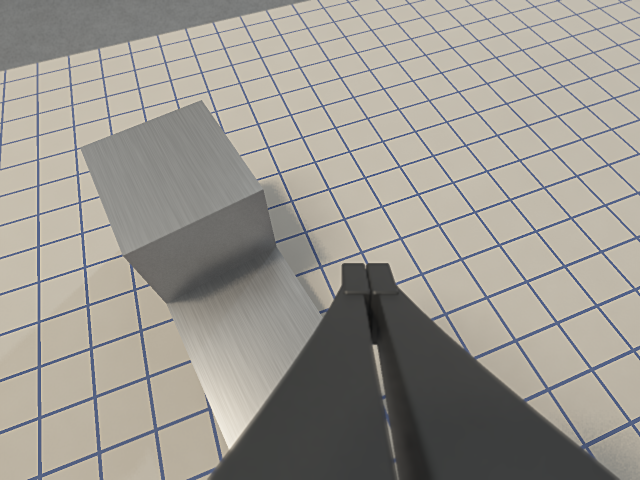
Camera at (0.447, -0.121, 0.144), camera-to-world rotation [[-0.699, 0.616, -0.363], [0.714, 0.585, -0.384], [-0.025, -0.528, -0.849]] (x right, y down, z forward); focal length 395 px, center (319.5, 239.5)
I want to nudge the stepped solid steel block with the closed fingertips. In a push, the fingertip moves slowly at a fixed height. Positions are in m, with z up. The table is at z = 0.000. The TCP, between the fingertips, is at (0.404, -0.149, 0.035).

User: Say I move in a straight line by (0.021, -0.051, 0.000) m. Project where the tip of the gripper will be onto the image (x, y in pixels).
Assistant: (206, 231)

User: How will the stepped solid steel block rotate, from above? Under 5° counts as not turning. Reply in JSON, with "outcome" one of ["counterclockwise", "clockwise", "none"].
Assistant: {"outcome": "none"}
